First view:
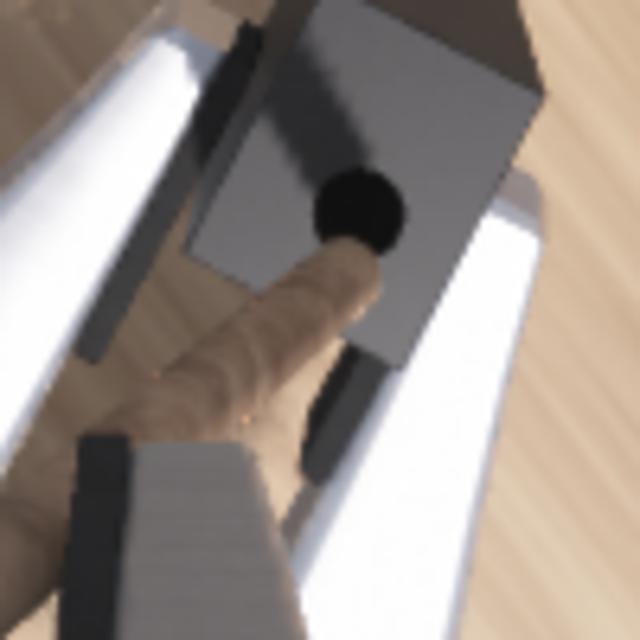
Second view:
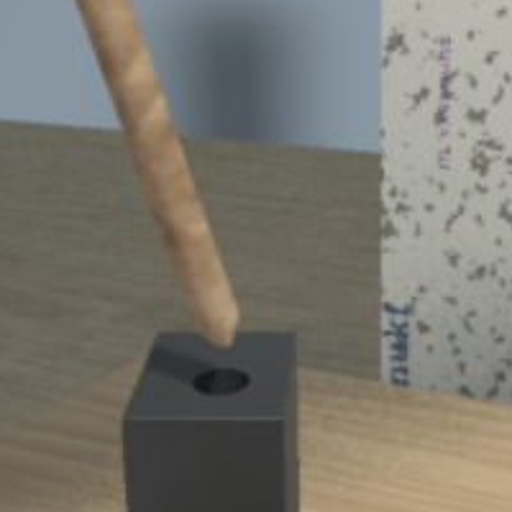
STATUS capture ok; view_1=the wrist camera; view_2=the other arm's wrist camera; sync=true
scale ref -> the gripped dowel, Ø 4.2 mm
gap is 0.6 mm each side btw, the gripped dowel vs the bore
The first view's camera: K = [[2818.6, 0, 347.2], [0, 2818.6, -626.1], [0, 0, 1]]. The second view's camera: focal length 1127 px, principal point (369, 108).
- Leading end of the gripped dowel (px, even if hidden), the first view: (357, 265)
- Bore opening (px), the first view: (358, 215)
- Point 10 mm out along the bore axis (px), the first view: (358, 263)
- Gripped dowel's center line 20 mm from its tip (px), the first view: (246, 359)
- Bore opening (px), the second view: (220, 381)
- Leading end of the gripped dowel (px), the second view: (225, 343)
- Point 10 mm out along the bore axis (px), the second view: (217, 283)
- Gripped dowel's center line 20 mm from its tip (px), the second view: (155, 149)
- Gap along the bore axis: 4.6 mm
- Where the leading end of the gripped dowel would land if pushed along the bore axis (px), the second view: (226, 389)
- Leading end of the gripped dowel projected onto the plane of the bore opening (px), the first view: (357, 243)
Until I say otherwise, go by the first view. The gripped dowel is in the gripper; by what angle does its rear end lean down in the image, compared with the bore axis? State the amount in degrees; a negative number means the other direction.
-2
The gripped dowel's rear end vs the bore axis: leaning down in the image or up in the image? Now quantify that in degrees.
2° up
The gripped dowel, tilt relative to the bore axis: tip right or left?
Right
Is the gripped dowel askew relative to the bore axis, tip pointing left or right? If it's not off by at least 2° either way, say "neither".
Right
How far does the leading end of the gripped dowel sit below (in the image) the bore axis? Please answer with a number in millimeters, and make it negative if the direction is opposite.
1.6
